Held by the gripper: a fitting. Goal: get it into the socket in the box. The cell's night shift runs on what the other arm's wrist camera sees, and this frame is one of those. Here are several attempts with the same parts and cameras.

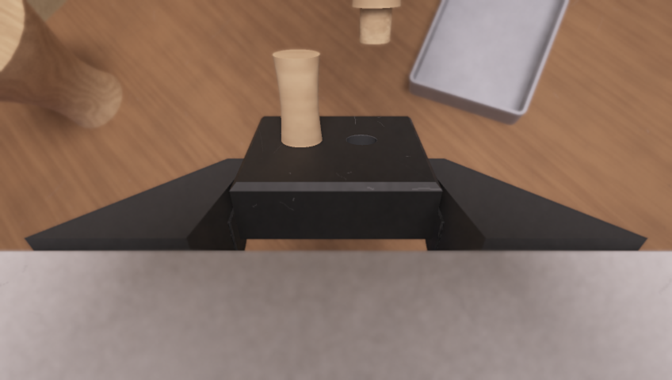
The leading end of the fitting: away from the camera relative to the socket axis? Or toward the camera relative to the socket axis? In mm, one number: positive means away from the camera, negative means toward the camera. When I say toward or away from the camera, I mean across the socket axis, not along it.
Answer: +3.4

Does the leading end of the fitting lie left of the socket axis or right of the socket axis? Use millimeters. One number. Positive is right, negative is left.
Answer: +1.9

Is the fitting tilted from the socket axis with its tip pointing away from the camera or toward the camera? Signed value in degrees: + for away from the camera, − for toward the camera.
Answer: -2

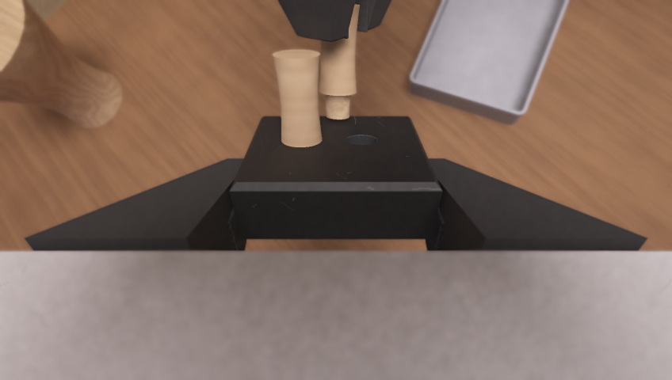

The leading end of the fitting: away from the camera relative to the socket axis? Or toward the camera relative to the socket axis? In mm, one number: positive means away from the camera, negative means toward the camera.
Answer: +13.5

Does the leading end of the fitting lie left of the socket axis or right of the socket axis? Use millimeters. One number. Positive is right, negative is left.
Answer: -6.9

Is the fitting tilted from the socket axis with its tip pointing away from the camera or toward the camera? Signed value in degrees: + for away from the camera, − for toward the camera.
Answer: -4

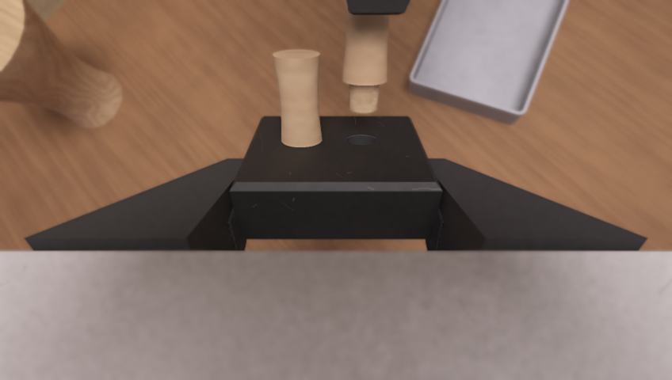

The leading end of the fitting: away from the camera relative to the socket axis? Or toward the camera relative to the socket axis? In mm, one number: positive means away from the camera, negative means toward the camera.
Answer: 0.0

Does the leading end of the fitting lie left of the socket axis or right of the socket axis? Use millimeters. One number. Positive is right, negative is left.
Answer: 0.0

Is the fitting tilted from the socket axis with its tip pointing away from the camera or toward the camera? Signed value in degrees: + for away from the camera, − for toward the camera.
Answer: 0

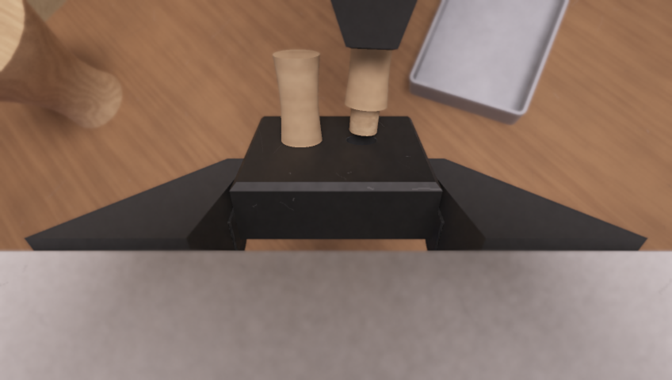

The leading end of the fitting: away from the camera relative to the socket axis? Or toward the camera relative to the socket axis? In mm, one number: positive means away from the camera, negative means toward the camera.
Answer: +0.1

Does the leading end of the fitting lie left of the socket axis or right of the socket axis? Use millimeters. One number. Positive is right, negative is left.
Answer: +0.2

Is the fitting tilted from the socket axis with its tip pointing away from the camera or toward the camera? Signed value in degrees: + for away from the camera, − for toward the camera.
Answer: -1

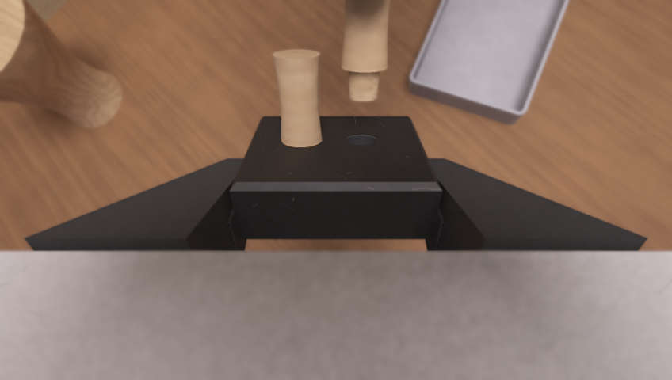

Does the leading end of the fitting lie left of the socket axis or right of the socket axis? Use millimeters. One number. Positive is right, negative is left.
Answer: -0.2

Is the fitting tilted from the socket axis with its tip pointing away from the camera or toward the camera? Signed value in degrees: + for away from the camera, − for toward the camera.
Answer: 0
